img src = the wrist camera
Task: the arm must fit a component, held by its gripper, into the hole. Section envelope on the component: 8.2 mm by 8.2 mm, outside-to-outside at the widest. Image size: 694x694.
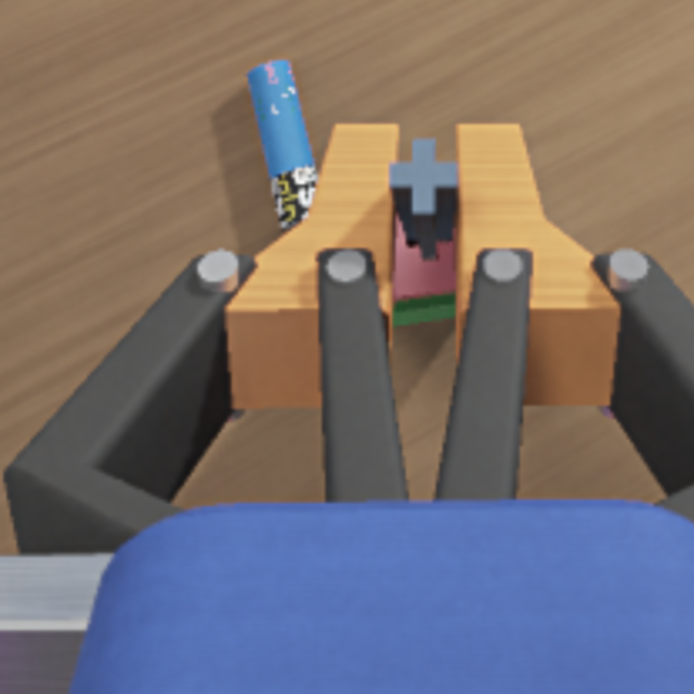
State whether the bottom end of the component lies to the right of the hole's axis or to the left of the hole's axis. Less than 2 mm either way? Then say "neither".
neither
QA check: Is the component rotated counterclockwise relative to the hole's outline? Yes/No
No
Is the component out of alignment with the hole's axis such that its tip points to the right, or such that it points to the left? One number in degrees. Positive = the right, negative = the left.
1
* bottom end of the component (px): (429, 232)
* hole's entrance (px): (428, 236)
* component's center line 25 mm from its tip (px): (427, 217)
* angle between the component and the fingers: 51°
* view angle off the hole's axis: 5°
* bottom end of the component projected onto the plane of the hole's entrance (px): (428, 237)
